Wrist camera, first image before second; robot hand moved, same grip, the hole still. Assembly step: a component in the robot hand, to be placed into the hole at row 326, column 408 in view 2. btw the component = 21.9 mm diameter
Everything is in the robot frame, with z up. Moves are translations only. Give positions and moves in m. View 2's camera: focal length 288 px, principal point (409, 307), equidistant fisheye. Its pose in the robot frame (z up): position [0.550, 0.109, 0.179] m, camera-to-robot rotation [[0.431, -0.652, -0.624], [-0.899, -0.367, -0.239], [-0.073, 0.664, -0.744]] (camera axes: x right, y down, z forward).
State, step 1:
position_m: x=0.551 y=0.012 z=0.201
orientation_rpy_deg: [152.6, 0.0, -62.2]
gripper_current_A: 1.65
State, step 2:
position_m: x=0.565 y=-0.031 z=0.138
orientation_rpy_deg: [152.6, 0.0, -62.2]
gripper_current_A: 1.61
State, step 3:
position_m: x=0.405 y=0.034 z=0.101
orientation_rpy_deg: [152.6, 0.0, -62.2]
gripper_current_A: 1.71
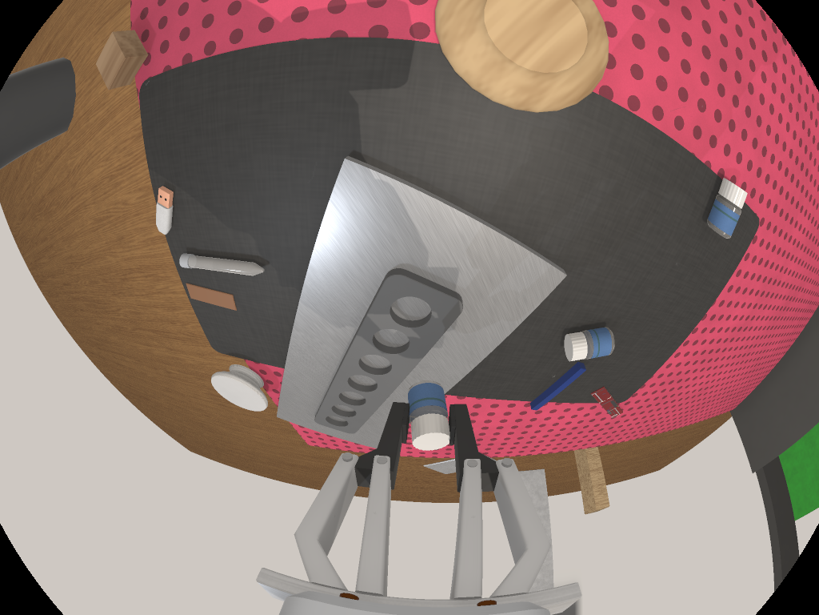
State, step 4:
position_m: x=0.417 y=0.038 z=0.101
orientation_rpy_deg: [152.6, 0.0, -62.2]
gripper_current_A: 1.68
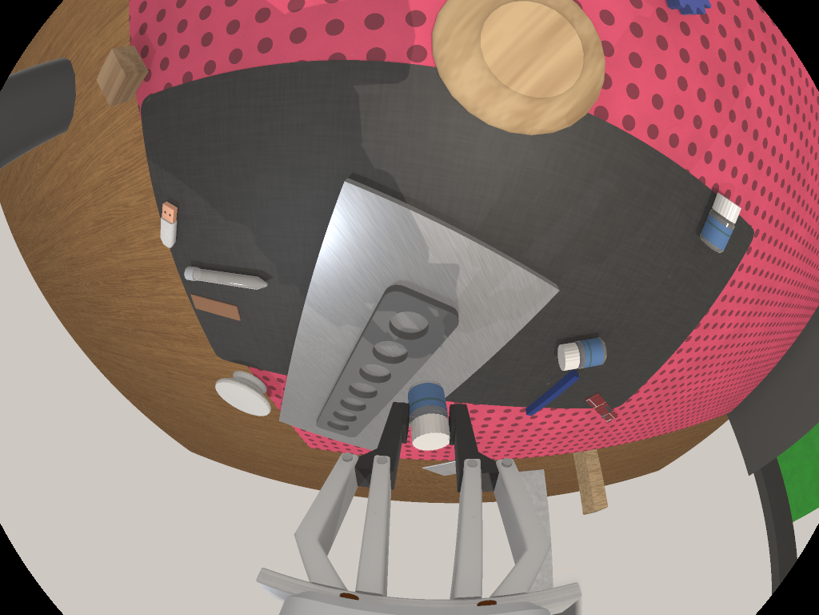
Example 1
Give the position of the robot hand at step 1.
x=0.551 y=0.012 z=0.201
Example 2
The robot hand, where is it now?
x=0.417 y=0.038 z=0.101
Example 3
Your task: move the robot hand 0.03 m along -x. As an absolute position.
x=0.387 y=0.038 z=0.101
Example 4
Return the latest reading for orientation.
[152.6, 0.0, -62.2]
